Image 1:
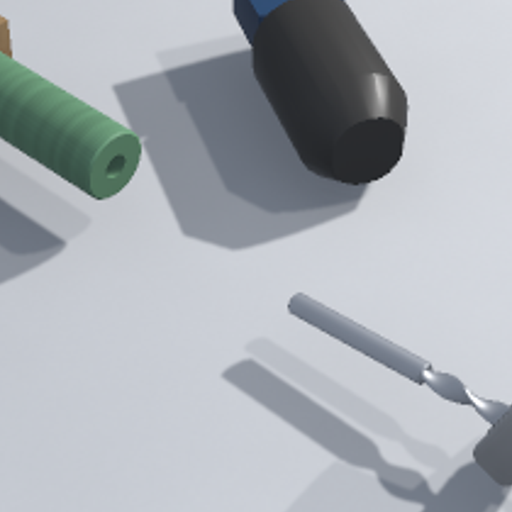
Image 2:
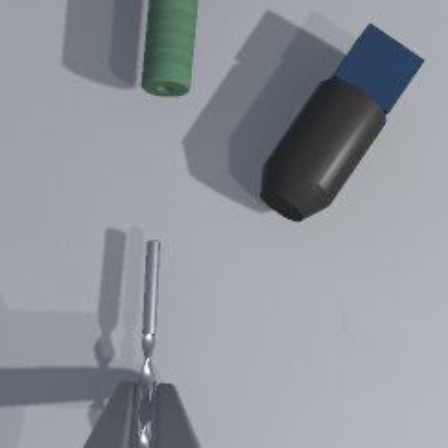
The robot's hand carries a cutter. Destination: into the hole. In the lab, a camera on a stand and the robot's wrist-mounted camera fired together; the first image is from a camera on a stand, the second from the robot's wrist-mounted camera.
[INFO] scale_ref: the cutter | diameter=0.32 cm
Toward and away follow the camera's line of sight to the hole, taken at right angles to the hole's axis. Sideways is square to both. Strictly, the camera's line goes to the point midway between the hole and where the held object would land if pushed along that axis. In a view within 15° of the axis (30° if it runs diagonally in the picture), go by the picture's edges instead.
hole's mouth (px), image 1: [115, 166]
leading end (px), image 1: [293, 301]
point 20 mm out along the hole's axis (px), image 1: [216, 229]
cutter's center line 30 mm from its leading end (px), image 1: [478, 403]
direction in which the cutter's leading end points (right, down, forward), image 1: [-0.77, -0.33, 0.55]
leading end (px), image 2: [153, 241]
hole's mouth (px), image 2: [165, 89]
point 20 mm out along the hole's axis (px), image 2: [157, 177]
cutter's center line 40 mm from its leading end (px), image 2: [145, 411]
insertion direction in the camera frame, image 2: [0.09, -1.00, -0.02]
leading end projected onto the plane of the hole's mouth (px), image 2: [166, 97]
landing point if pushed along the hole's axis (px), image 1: [121, 192]
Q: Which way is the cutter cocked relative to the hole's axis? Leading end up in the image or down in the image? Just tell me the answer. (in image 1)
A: down
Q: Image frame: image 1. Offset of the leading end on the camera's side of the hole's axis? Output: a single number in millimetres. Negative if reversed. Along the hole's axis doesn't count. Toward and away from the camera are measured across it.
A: -4.8
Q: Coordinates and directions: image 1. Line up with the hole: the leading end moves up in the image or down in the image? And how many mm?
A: up, 2.8 mm
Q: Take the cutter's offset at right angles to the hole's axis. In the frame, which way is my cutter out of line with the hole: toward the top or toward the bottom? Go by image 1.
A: bottom
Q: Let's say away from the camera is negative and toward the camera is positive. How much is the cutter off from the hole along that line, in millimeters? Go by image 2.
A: -5.5 mm
